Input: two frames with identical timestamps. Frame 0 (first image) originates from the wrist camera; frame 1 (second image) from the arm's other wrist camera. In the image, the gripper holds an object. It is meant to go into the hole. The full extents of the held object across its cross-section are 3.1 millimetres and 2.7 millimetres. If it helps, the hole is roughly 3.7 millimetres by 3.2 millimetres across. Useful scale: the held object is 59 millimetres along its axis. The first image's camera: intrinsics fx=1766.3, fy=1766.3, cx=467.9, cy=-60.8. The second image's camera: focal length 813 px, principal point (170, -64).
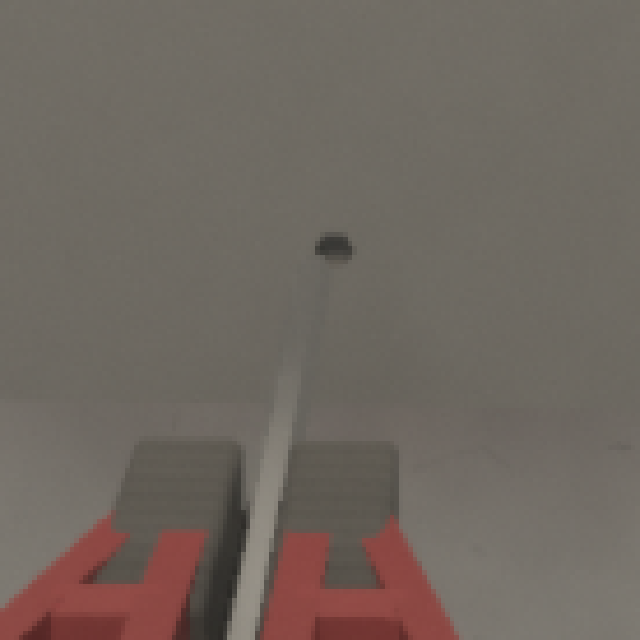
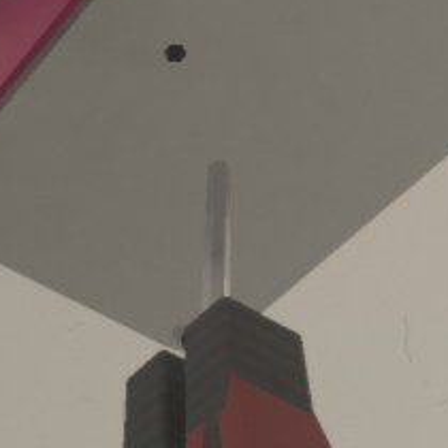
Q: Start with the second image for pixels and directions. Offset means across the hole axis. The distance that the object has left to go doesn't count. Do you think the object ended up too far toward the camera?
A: No
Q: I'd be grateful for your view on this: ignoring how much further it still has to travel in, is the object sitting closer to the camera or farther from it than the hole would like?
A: farther
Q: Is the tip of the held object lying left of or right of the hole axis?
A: Right
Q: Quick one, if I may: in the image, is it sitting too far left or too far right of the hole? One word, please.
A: right
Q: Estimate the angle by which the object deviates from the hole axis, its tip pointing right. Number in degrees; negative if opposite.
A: 4
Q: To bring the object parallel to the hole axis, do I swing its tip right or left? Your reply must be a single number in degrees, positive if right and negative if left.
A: -4
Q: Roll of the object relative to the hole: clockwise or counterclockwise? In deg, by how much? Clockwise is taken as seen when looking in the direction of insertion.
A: Unclear from this view: somewhere between 23° clockwise and 7° counterclockwise. I'd look again from closer, or from another side.
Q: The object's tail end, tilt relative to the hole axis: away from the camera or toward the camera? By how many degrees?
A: 4° toward
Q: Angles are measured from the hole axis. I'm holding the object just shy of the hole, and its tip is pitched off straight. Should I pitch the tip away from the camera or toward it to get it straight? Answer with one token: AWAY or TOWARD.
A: TOWARD
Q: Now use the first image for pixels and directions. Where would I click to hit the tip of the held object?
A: (314, 269)
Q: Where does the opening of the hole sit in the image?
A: (334, 250)
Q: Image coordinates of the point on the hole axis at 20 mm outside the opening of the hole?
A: (316, 351)
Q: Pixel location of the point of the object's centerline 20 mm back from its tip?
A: (286, 417)
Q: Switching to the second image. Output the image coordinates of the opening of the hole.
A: (175, 53)
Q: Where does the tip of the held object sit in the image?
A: (219, 168)
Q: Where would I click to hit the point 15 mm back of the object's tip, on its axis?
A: (216, 251)
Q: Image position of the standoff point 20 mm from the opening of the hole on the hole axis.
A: (175, 141)
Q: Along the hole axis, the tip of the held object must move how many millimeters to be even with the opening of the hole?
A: 20.3 mm
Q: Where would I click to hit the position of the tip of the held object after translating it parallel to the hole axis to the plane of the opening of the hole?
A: (212, 75)
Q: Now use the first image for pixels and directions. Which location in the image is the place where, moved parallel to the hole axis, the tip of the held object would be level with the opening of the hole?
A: (333, 175)
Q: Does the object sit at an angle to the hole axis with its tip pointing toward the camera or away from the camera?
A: Toward
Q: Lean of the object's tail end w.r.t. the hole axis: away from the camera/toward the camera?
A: Away
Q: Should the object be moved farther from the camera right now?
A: Yes
